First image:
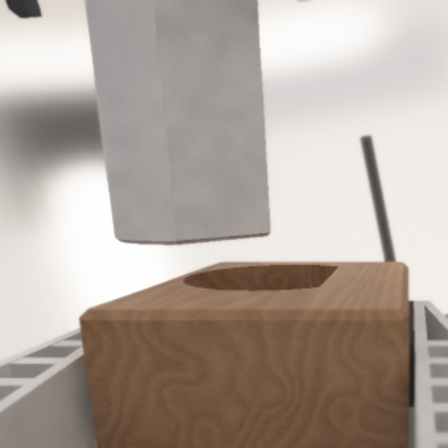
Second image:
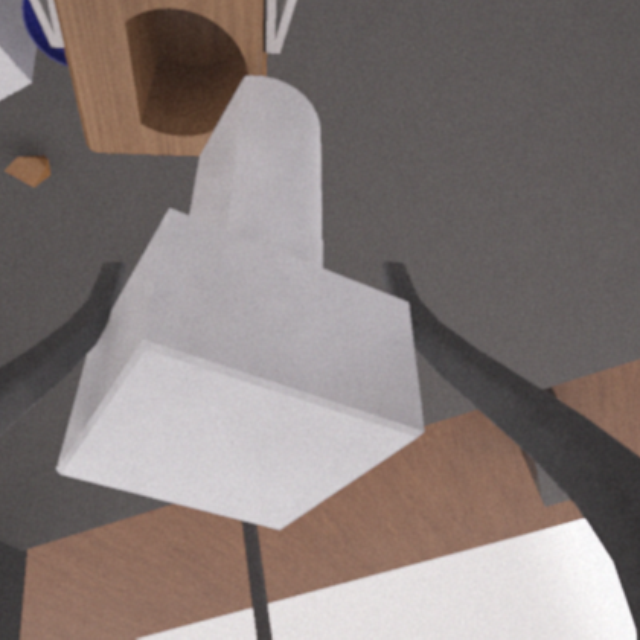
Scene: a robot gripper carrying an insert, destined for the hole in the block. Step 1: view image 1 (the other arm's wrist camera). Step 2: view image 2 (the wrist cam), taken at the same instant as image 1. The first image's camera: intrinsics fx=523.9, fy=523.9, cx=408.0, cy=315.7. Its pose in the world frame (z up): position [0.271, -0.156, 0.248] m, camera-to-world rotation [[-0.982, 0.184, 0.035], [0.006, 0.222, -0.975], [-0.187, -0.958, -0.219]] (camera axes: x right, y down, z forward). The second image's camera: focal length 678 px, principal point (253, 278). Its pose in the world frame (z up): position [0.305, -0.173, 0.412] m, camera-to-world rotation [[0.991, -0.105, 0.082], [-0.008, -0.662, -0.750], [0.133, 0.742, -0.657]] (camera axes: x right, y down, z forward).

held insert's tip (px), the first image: (198, 239)
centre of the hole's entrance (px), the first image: (277, 275)
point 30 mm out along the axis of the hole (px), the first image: (270, 145)
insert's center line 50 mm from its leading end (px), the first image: (179, 29)
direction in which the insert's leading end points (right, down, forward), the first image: [0.00, 0.97, 0.22]
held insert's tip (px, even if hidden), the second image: (255, 131)
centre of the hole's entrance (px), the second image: (176, 77)
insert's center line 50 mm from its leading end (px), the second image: (244, 253)
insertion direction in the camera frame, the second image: [0.05, -0.75, 0.66]
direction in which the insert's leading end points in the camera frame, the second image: [0.06, -0.75, 0.66]
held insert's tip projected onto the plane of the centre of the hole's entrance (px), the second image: (256, 115)
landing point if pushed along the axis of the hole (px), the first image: (200, 268)
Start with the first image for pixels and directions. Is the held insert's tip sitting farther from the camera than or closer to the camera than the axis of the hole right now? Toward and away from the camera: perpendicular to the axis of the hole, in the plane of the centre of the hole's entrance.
farther
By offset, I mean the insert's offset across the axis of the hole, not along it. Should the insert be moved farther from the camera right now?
No
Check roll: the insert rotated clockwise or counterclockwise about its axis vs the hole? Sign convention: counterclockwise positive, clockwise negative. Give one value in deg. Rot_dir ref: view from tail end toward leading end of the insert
-26.8
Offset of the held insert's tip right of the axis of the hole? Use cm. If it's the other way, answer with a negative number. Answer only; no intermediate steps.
-1.8
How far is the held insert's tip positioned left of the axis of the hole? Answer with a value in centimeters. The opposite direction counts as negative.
1.8
